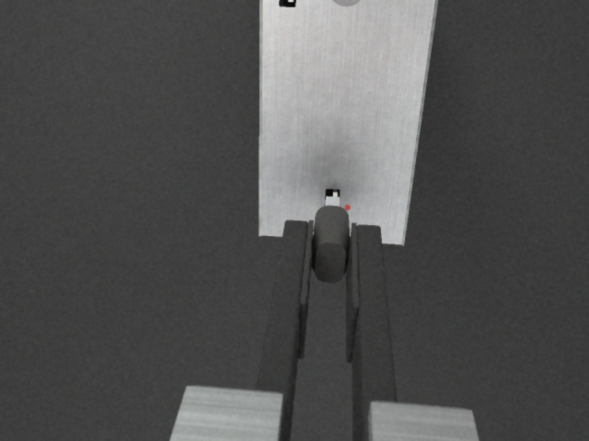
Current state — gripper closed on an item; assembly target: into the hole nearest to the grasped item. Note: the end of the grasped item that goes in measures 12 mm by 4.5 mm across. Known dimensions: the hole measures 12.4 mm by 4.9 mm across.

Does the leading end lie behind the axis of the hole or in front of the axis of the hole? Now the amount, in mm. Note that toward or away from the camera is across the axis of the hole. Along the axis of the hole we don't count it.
0 mm
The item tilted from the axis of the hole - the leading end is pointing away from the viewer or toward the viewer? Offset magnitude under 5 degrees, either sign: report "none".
none
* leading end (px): x=331, y=213
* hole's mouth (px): x=331, y=206
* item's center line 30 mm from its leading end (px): x=330, y=256
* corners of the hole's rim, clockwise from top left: x=325, y=188, x=340, y=189, x=337, y=223, x=323, y=222
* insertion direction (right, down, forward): [0.08, -0.40, 0.91]
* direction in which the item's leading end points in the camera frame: [0.08, -0.40, 0.91]
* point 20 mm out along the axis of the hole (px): x=331, y=231
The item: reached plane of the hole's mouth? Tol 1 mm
no
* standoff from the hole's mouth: 6 mm
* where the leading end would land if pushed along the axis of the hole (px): x=331, y=206
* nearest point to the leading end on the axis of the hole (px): x=331, y=213
